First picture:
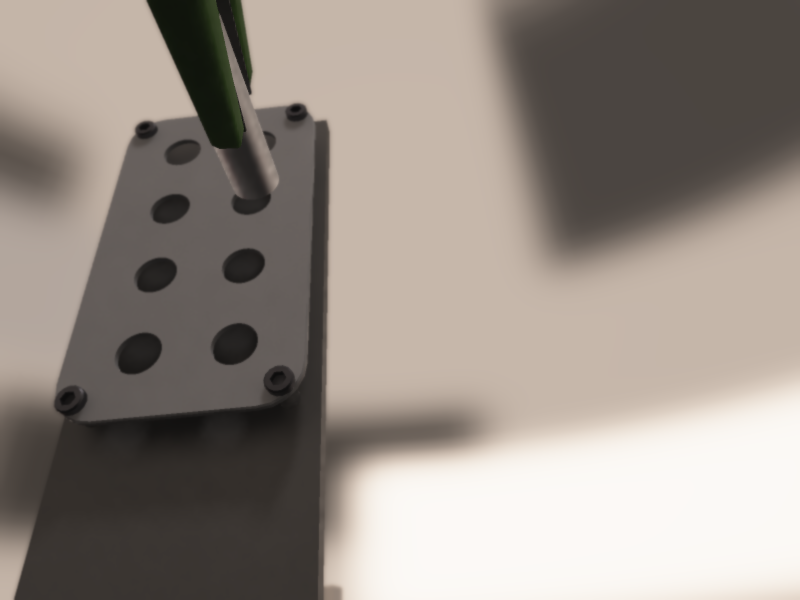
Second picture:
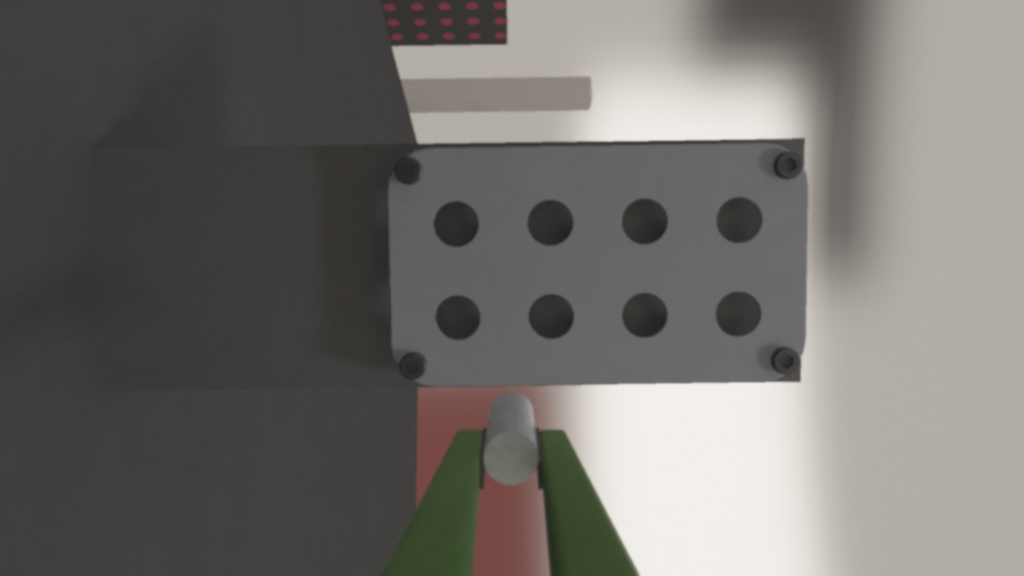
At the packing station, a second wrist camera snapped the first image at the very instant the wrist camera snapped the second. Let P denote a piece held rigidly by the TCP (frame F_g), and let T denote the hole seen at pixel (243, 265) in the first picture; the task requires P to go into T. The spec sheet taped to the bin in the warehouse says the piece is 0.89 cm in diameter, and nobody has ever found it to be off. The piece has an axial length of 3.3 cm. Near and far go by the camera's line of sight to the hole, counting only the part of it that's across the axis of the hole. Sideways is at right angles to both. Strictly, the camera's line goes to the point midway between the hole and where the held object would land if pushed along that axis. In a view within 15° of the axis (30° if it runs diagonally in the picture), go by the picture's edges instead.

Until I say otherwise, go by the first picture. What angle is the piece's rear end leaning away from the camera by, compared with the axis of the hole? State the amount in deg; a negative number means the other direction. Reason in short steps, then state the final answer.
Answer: If it were straight, the piece would be seen about 49° from end-on
It's seen about 49° from end-on
Its rear end leans 49 - 49 = 0°
Answer: 0

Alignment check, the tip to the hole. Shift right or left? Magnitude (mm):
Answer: Left, 10.0 mm

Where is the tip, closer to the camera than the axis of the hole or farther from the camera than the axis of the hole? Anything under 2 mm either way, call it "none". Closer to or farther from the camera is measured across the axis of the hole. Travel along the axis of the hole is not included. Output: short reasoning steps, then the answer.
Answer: Tip at (256, 182), hole at (243, 265)
Gap along the axis ≈ 36.9 mm
Pushed straight in, it lands at (301, 291)
Its miss has a component of 47.4 px closer to the camera
Scale that way ≈ 3.11 px/mm
Offset = 47.4 / 3.11 = 15.2 mm
Answer: Closer
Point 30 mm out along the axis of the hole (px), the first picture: (198, 180)
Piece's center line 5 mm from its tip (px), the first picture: (248, 162)
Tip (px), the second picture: (511, 412)
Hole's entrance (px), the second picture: (551, 316)
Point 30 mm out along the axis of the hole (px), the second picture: (558, 333)
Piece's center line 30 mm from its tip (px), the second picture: (511, 453)
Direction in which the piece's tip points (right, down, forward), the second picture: [0.00, -0.08, 1.00]
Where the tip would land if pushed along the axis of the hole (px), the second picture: (511, 378)
